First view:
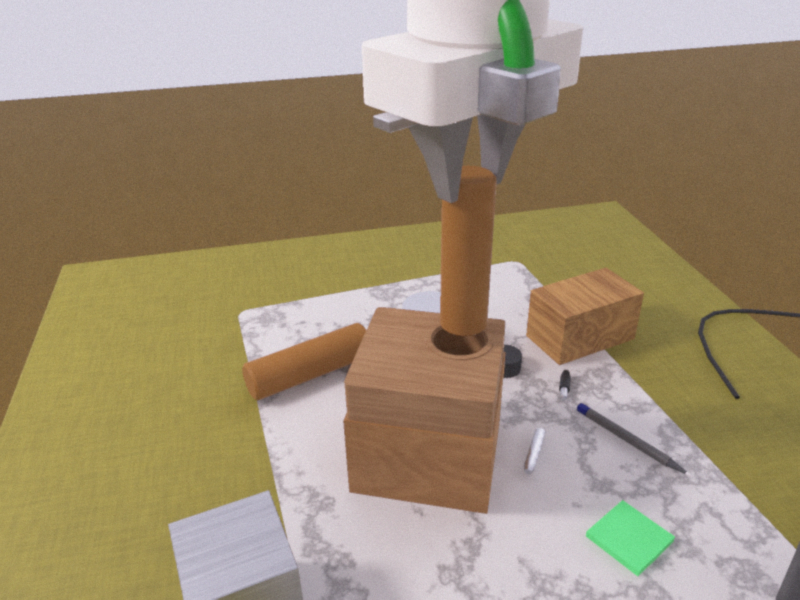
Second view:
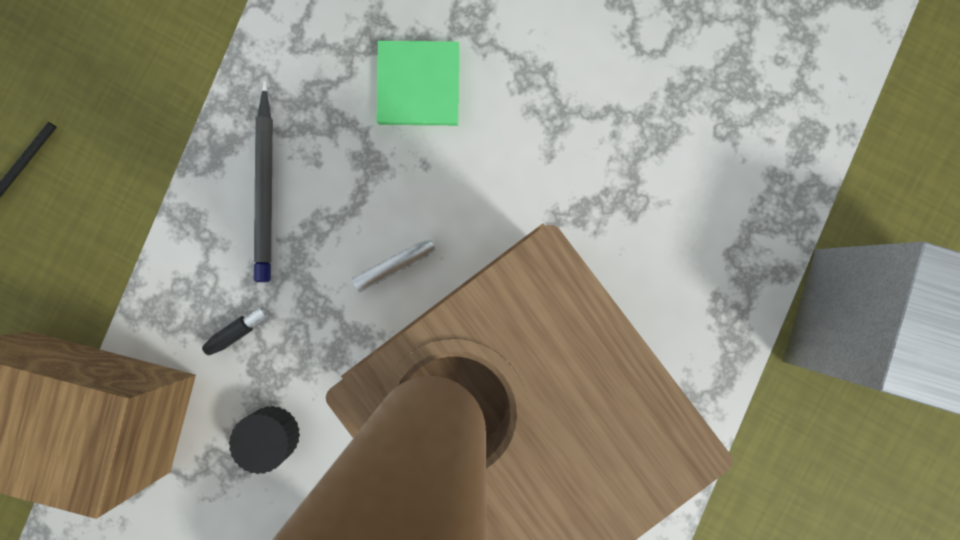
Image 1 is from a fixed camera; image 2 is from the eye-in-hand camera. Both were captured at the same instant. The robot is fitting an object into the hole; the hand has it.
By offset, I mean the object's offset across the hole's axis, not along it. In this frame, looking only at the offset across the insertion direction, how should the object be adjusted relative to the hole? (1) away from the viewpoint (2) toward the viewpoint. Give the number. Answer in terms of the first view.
2
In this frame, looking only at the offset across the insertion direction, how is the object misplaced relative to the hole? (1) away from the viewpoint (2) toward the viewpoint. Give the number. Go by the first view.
1
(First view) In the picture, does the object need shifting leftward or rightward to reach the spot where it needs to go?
It needs shifting leftward.
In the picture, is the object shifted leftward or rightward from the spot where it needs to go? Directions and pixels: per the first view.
It's shifted rightward.
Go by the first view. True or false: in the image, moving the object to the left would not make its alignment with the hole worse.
True
